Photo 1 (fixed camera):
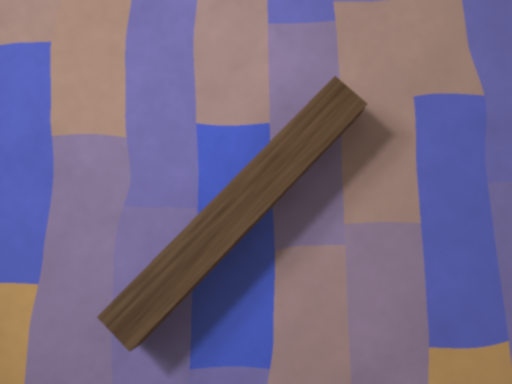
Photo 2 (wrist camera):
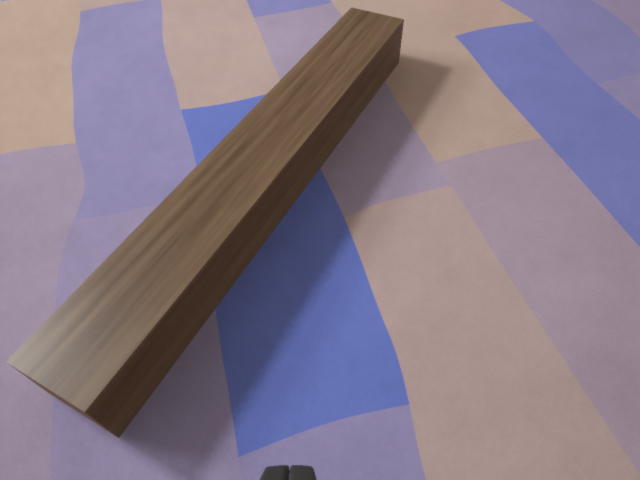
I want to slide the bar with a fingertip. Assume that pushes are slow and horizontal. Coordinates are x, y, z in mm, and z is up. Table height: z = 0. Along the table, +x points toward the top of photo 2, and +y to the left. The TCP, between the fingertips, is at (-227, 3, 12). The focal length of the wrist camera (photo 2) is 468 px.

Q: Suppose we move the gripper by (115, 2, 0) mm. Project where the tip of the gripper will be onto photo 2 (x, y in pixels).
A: (295, 153)

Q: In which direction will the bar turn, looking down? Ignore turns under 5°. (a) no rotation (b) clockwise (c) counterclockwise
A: a

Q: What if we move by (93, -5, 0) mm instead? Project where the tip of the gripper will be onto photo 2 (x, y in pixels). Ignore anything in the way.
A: (313, 192)

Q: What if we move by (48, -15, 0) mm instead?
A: (347, 300)
